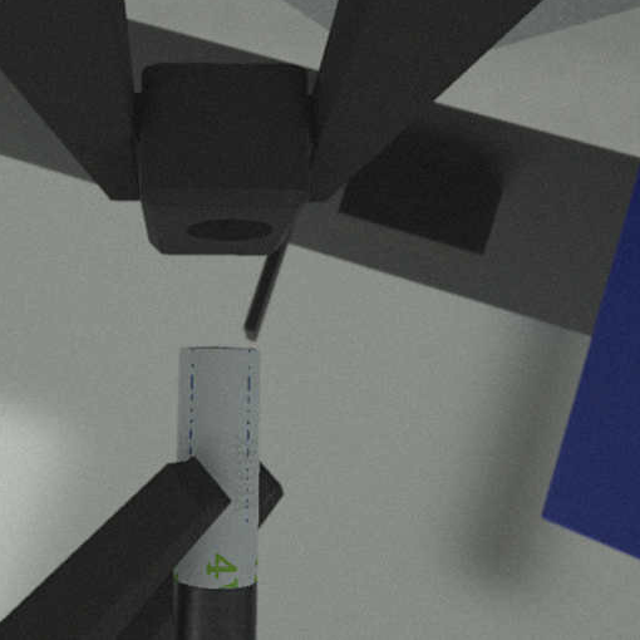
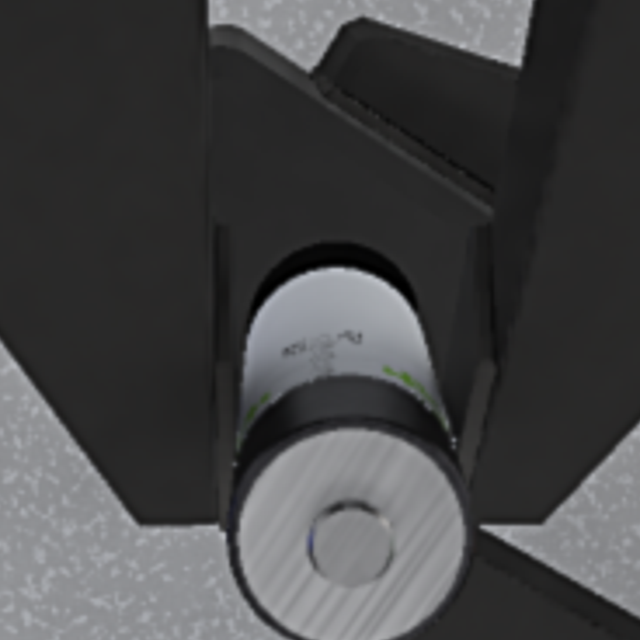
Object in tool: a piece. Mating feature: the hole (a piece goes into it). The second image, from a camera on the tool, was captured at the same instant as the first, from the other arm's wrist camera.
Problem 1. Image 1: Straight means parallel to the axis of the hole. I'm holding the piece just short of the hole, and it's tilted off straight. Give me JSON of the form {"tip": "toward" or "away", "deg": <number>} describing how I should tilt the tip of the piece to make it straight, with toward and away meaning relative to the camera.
{"tip": "away", "deg": 1.9}
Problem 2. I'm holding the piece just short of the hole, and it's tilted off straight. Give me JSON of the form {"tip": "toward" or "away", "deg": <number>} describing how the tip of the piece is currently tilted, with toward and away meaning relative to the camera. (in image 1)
{"tip": "toward", "deg": 1.9}
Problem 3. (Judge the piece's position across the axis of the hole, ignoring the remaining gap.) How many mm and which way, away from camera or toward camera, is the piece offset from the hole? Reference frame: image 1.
1.9 mm away from the camera.
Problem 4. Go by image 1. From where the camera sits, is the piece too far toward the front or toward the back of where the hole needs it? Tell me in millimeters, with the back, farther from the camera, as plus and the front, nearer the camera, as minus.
+1.9 mm
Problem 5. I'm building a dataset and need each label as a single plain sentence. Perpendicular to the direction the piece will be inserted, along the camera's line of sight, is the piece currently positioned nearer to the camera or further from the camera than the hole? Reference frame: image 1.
It is positioned further from the camera.
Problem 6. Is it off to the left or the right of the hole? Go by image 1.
left
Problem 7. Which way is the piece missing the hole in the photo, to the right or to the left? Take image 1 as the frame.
It's missing it to the left.
